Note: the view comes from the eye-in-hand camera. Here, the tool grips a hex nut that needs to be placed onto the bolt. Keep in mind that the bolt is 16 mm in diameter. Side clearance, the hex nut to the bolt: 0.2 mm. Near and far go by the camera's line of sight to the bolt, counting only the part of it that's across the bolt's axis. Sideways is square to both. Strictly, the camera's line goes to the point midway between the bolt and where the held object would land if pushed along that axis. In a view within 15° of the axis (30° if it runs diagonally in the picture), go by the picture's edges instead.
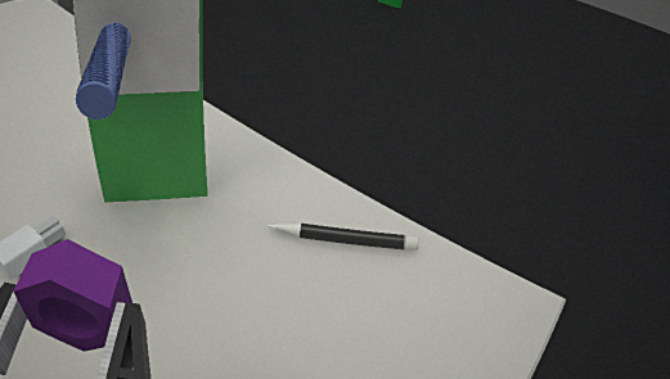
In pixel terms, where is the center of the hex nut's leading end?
[82, 278]

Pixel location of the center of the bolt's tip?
[95, 101]

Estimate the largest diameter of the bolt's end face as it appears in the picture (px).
39 px

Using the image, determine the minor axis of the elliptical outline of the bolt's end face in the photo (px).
34 px

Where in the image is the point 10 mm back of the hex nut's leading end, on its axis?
[71, 307]

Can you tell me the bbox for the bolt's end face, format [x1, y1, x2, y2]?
[76, 84, 114, 119]

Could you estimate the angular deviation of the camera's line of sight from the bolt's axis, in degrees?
30 degrees

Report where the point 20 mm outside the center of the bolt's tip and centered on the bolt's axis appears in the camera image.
[87, 132]

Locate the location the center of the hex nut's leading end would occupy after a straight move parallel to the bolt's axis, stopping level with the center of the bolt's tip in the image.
[104, 133]

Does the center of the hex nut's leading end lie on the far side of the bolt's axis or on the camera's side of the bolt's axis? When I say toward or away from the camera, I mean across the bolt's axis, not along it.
far side

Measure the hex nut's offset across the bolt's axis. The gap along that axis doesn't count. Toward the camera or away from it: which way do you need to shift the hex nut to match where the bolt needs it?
Toward
